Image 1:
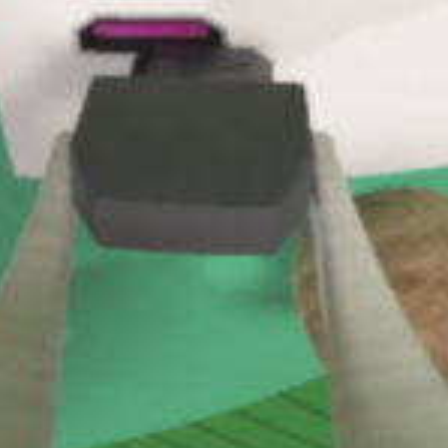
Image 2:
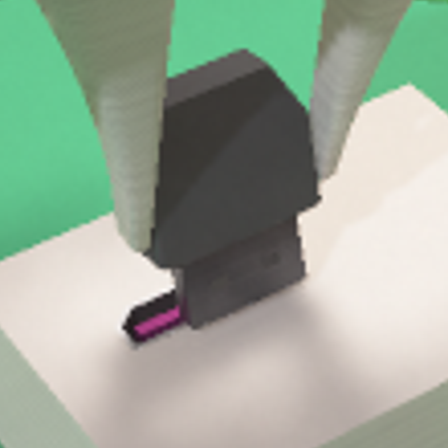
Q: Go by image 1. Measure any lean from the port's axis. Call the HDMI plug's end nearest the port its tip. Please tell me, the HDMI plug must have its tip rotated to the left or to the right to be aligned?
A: To the left.
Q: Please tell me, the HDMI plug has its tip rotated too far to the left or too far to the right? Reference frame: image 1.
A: Too far to the right.
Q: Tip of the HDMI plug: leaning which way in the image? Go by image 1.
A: Right
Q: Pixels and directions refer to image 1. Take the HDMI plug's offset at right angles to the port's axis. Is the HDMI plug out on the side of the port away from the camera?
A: Yes
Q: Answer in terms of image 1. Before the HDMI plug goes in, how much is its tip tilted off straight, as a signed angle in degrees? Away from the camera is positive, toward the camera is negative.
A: +12°
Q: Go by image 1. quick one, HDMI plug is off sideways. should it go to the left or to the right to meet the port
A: to the left
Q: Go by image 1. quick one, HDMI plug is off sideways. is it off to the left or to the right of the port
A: to the right
